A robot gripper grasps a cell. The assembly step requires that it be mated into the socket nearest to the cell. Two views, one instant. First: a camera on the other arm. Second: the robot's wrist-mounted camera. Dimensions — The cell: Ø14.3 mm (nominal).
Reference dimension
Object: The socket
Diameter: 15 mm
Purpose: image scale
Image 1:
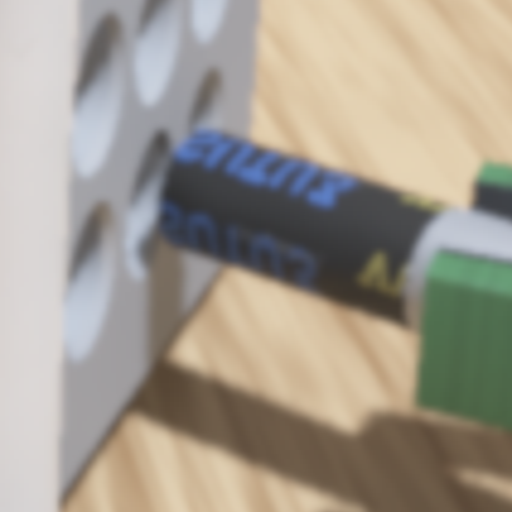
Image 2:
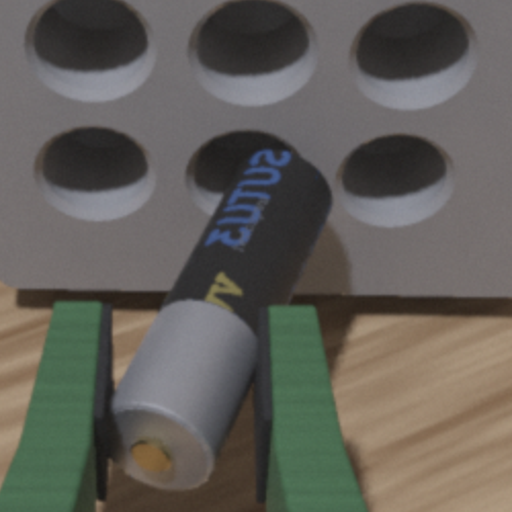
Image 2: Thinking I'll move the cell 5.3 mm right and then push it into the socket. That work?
No. That move goes the wrong way. Swing the cell's rear end 19° right and 2° away from the camera, pivoting on its leading end. Shift the cell 5.3 mm left. Then guide it straight in.
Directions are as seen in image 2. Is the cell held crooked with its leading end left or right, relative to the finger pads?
right
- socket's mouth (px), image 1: (150, 204)
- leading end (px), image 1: (192, 187)
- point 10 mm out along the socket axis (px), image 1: (237, 219)
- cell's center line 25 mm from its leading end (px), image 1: (382, 251)
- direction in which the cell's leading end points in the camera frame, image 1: [-0.74, -0.23, 0.64]
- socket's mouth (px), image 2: (246, 178)
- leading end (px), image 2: (284, 190)
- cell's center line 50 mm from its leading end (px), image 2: (153, 449)
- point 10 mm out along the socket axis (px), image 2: (247, 224)
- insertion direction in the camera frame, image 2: [-0.02, -0.66, 0.75]
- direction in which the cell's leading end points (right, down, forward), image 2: [0.31, -0.61, 0.73]
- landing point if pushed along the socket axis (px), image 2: (283, 175)
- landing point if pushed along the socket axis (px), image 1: (164, 182)
